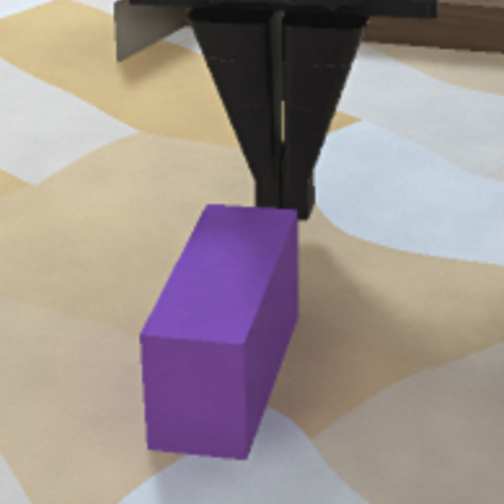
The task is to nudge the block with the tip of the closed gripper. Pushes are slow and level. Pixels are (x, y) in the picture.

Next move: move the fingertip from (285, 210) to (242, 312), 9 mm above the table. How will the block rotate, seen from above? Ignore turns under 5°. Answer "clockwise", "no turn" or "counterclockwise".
no turn
